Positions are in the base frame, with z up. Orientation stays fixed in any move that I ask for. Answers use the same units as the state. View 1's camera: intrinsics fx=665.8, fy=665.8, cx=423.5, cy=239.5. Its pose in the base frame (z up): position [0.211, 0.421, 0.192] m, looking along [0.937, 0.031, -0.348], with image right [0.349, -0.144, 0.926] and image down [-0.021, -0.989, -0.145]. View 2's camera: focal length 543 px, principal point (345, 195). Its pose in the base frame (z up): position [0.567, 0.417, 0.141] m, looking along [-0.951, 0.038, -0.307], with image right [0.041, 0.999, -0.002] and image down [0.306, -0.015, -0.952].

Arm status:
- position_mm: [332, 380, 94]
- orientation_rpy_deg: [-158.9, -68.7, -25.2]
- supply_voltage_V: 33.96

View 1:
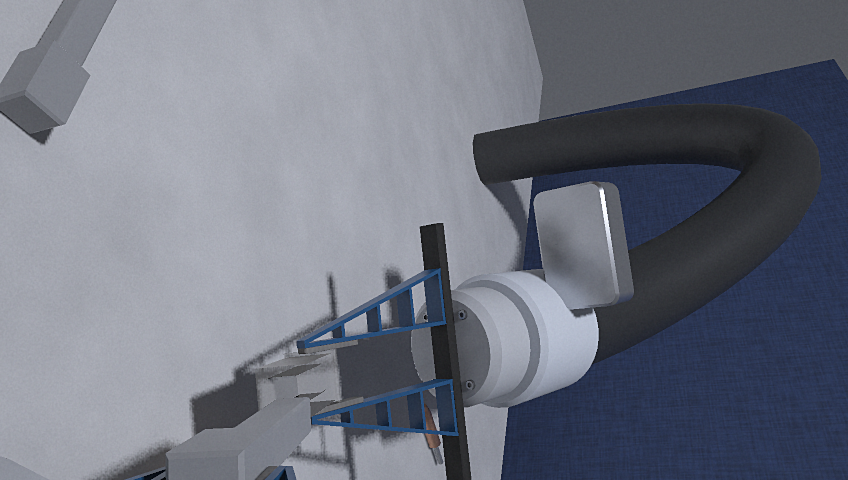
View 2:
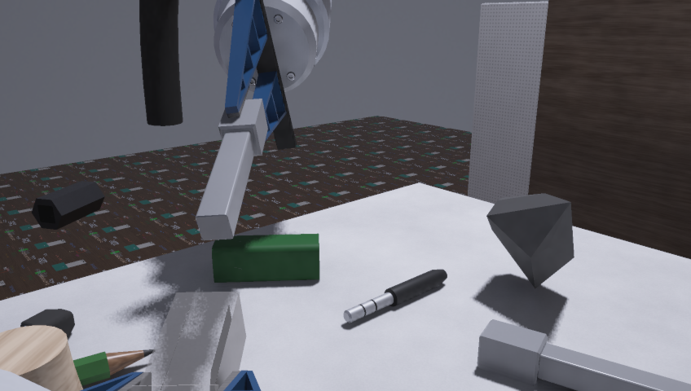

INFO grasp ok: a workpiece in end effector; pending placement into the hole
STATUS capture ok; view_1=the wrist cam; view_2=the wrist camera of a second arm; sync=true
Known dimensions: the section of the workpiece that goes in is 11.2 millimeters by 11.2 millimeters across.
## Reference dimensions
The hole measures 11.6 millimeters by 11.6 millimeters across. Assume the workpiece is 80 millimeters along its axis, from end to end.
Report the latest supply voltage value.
33.96 V

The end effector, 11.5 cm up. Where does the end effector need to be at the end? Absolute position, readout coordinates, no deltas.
[332, 380, 209]
